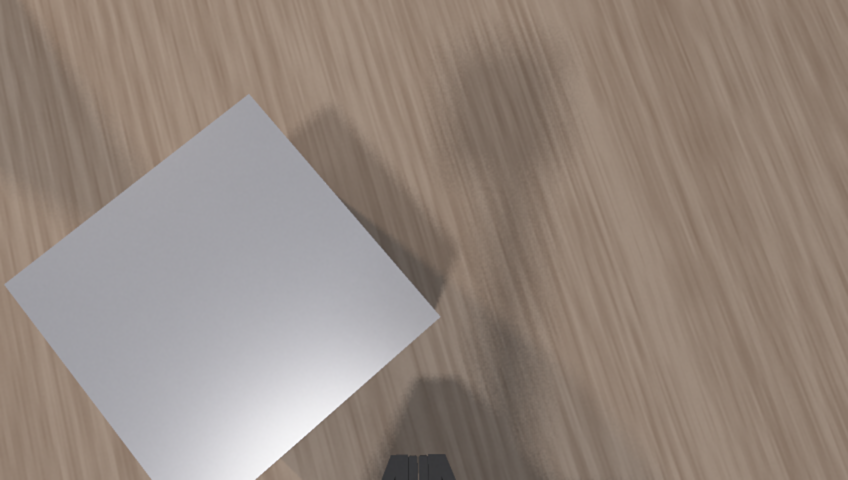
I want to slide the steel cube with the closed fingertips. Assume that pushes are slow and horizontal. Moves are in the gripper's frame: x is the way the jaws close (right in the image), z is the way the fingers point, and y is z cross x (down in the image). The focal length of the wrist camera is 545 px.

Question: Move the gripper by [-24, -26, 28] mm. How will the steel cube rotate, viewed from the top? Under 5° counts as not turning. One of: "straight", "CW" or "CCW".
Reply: CCW

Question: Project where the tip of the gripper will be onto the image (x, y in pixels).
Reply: [316, 307]

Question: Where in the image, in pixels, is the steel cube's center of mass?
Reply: [264, 305]

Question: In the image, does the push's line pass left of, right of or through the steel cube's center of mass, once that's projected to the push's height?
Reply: Right of it

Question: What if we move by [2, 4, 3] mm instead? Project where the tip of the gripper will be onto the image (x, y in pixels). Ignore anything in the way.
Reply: [428, 467]

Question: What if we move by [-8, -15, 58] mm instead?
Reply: [387, 260]
